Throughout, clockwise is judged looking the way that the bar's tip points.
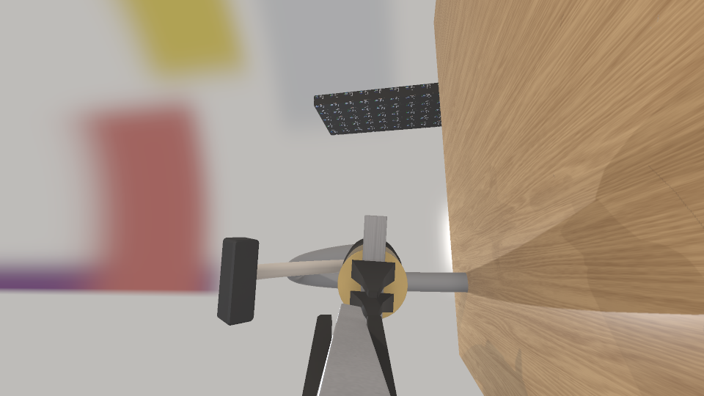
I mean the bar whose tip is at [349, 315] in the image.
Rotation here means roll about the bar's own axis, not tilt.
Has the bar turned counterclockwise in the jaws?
no

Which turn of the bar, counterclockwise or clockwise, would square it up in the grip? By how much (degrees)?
11° counterclockwise
